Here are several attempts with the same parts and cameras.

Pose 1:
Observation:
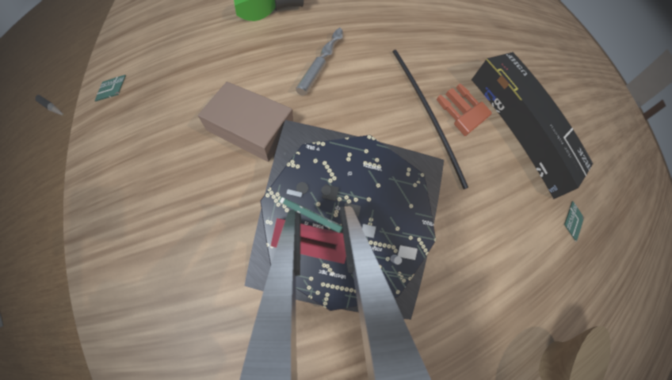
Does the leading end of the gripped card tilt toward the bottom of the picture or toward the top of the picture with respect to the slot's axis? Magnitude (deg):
3.2° down

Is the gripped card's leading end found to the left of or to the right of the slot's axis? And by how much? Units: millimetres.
7.2 mm right

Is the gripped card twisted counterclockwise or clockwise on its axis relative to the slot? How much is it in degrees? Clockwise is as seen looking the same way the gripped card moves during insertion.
13.4° clockwise

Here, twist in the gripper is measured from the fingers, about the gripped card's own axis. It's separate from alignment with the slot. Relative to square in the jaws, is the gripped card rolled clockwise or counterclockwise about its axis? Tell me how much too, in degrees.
30.4° clockwise

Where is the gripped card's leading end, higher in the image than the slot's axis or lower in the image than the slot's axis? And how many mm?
9.8 mm higher

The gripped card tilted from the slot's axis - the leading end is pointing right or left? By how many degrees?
11.3° right

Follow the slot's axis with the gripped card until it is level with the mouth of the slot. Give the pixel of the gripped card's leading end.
(325, 220)

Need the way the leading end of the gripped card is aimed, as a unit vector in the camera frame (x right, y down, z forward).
[0.14, 0.18, 0.97]

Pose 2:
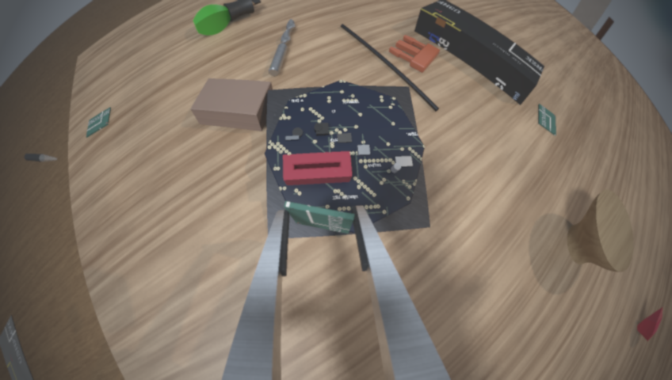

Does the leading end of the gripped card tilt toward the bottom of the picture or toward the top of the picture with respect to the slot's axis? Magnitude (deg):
7.0° down

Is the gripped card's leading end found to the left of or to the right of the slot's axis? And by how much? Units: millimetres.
3.1 mm right

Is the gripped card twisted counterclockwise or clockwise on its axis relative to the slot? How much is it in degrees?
15.0° clockwise

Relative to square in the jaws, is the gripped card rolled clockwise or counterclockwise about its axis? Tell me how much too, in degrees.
15.1° clockwise

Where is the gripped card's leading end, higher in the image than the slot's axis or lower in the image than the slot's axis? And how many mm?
32.2 mm lower

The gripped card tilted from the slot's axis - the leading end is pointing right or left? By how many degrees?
2.4° right

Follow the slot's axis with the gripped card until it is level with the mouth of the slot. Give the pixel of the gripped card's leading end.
(322, 227)

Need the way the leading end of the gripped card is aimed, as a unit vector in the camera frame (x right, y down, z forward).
[-0.01, 0.30, 0.95]
